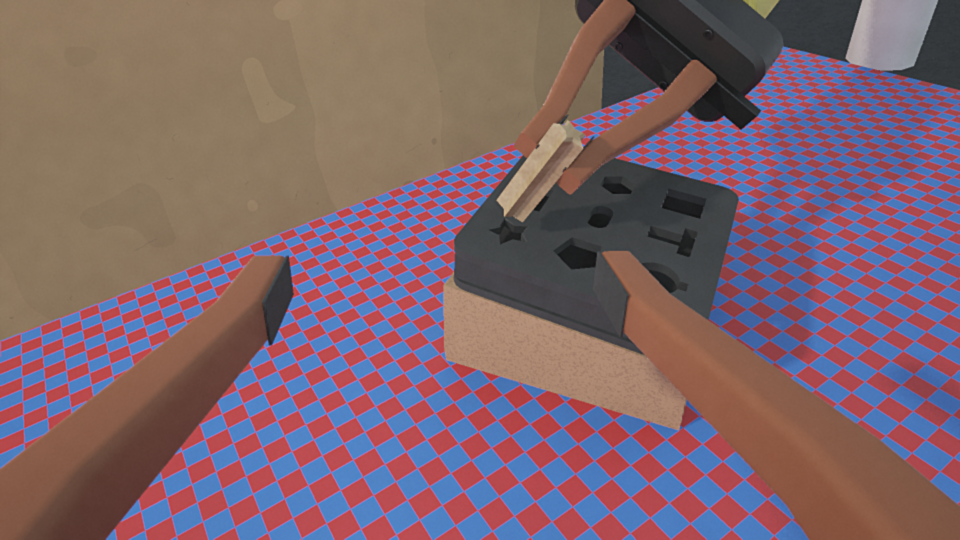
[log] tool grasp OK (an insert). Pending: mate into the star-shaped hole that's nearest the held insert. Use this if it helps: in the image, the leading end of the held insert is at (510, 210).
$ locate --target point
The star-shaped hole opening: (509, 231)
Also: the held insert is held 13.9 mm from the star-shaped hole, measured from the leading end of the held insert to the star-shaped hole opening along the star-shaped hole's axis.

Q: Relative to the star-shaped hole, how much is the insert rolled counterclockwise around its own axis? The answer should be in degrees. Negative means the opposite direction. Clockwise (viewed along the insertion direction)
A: -4
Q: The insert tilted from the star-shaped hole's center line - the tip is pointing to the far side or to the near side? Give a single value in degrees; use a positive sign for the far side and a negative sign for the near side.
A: 8
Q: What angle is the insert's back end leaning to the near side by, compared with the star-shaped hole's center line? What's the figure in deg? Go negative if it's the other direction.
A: 8
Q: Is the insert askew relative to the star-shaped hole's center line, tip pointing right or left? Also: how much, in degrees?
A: Left, 25 deg
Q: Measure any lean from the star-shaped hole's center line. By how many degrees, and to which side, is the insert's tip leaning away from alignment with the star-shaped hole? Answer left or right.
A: 25 degrees, left
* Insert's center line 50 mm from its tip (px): (566, 138)
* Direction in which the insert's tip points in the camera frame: [-0.45, 0.54, 0.71]
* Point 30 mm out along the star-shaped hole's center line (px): (514, 181)
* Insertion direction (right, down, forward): [-0.04, 0.74, 0.67]
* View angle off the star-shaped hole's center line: 52 deg
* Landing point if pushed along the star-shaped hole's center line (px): (508, 232)
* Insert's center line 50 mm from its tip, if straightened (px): (519, 116)
